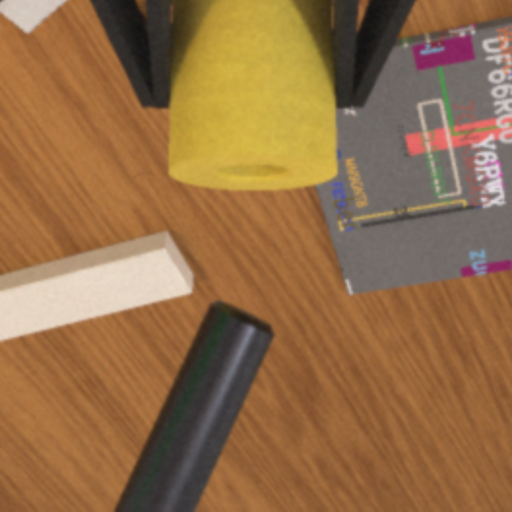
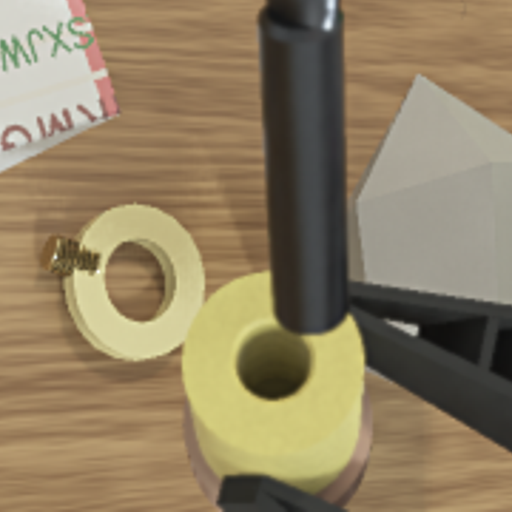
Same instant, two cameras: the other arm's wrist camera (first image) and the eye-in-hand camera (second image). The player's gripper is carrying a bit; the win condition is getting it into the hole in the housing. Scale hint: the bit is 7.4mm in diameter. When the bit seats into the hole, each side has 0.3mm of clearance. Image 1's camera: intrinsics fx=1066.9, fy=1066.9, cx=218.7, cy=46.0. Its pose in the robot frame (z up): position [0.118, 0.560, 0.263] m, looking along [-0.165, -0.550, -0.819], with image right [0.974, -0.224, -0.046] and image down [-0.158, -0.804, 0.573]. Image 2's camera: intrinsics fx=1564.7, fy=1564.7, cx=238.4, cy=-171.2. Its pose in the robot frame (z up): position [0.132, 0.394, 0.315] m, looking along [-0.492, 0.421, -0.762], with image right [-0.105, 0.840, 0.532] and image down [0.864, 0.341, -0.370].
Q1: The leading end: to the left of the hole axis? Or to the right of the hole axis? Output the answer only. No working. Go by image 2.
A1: right

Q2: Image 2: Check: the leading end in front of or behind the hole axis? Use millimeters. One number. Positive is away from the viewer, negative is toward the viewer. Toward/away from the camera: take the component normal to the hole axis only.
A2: 0

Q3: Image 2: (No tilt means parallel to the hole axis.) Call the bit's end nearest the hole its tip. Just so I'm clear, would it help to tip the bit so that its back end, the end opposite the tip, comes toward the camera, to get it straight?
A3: Yes

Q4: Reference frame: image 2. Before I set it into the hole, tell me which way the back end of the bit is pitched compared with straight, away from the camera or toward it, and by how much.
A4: Away from the camera by 27°
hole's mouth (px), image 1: (252, 173)
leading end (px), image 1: (245, 312)
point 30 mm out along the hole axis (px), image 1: (253, 465)
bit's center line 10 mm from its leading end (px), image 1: (203, 404)
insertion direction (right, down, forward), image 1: [0.01, -0.94, 0.33]
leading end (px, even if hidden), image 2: (310, 312)
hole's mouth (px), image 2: (272, 360)
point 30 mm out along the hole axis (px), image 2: (264, 253)
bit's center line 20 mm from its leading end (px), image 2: (304, 144)
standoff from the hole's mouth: 15 mm
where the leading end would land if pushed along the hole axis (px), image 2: (311, 363)
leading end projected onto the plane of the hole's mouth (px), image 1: (245, 165)
